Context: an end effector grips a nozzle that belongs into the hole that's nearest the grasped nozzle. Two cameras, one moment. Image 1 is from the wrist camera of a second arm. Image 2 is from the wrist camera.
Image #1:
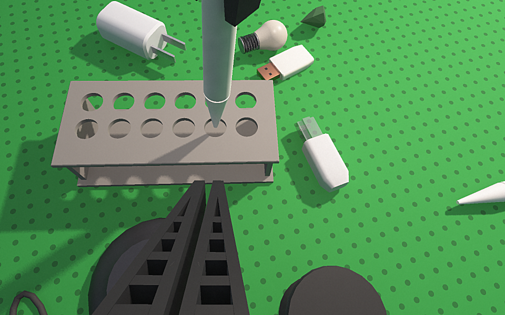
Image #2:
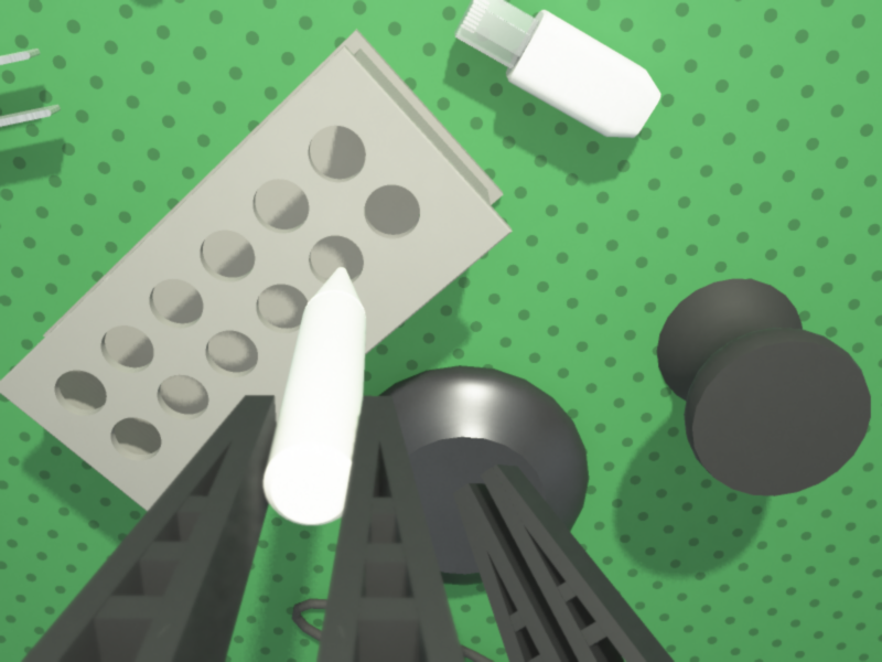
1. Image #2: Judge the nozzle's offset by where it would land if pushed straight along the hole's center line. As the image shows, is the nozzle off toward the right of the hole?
Yes
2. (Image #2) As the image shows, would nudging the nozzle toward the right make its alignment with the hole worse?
Yes
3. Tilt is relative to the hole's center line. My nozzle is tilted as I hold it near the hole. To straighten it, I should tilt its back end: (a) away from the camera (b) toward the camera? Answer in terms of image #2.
a
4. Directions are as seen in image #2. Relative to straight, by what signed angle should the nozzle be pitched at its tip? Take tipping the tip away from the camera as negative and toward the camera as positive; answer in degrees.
+4°
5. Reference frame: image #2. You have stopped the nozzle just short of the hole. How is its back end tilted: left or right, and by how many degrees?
Right, 2°
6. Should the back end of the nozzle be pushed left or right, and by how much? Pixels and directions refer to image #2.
Left, 2°
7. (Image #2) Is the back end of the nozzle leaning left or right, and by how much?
Right, 2°
